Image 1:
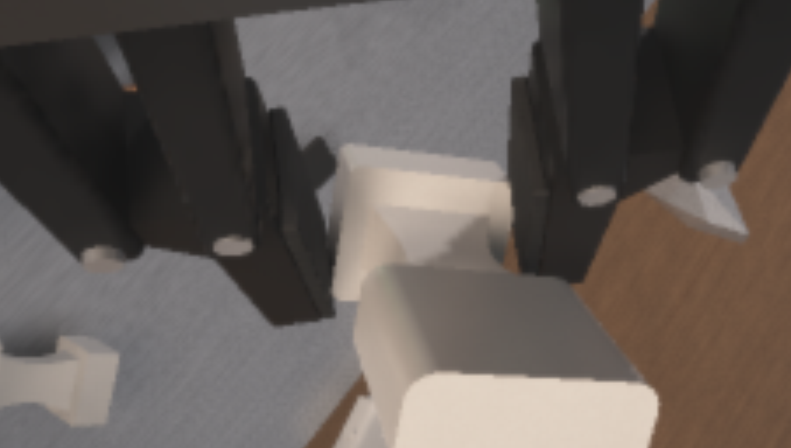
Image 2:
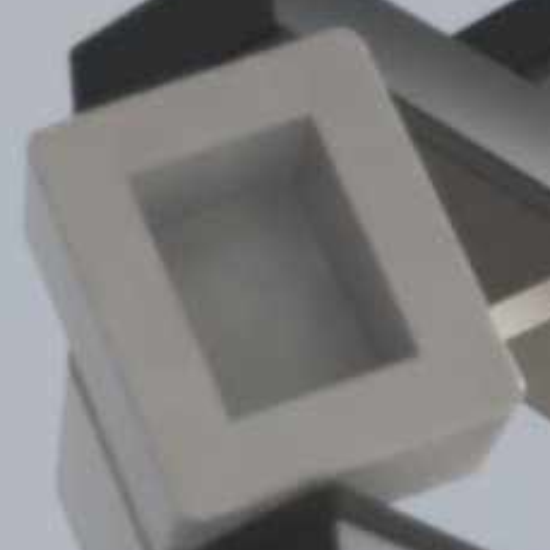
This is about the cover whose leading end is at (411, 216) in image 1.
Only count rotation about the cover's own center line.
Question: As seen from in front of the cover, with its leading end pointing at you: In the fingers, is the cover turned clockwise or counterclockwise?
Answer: Counterclockwise
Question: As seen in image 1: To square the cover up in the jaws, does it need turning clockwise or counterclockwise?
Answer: Counterclockwise
